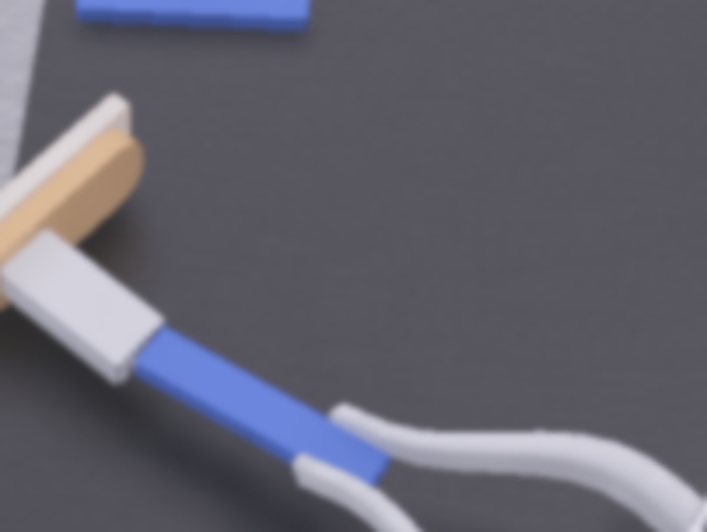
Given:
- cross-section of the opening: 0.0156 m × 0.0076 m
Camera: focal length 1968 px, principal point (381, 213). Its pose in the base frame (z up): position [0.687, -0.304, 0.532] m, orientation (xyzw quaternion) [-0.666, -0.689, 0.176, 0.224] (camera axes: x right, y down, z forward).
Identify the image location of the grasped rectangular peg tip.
(148, 350)

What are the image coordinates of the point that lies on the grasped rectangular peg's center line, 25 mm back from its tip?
(217, 389)

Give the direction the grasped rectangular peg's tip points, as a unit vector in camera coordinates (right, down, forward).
[-0.85, -0.44, 0.28]

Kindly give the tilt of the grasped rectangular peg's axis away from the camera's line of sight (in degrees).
69 deg

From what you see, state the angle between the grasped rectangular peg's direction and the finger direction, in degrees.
11 deg

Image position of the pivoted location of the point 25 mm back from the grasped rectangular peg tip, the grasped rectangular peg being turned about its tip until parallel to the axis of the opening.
(211, 399)

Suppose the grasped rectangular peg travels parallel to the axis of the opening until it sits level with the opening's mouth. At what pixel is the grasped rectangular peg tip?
(143, 346)

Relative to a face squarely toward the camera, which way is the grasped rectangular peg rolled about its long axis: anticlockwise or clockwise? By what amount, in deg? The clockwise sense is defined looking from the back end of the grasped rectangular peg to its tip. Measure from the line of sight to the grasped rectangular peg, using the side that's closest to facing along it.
Can't tell exactly from this view: probably between 40 deg clockwise and 7 deg clockwise. I'd look again from closer, or from another side.

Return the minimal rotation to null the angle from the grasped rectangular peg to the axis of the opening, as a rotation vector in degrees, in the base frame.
[-3, 2, -7]

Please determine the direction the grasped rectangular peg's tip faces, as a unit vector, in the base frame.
[-0.52, -0.85, -0.06]

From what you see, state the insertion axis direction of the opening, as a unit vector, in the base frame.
[-0.62, -0.78, 0.00]

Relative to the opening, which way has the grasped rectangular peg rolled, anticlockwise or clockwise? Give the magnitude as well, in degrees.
Hard to tell from this view: probably between 27 deg clockwise and 6 deg anticlockwise. I'd look again from closer, or from another side.

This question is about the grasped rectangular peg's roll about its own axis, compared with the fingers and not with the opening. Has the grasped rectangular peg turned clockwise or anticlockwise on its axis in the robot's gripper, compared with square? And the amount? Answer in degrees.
Can't tell exactly from this view: somewhere between 12 deg clockwise and 21 deg anticlockwise. I'd look again from closer, or from another side.

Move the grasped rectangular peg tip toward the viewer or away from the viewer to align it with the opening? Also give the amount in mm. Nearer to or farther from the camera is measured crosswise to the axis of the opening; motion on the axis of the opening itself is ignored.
Can't tell exactly from this view: somewhere between 1.0 mm toward and 13.0 mm away. I'd look again from closer, or from another side.

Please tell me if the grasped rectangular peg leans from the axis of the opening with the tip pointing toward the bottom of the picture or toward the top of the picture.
Down

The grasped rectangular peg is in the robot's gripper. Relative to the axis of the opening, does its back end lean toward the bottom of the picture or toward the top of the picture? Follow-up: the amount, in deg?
Up, 8 deg
